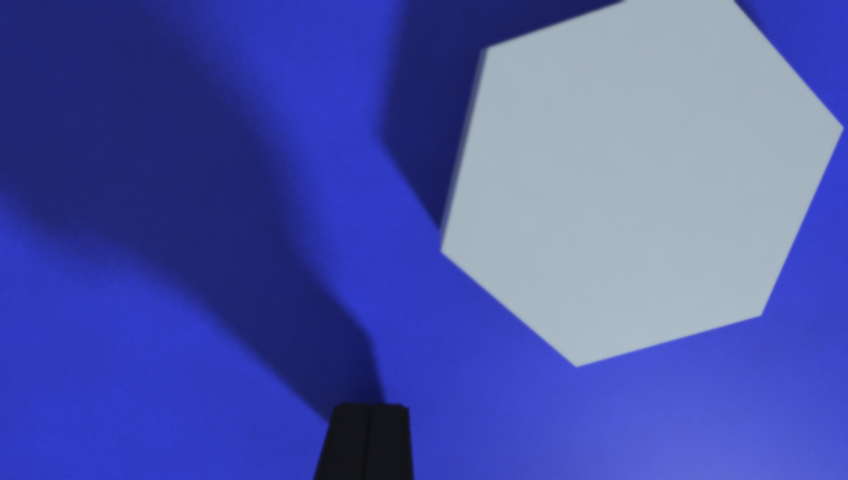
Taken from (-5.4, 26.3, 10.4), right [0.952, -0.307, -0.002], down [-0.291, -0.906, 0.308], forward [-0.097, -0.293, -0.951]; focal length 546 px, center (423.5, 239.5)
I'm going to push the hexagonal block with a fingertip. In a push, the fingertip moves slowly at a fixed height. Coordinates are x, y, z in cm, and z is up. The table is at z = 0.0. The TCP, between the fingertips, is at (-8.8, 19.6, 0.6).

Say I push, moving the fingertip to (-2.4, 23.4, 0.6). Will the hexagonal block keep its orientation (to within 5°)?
Yes.

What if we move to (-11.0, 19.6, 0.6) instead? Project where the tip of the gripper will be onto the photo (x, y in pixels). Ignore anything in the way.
(277, 457)
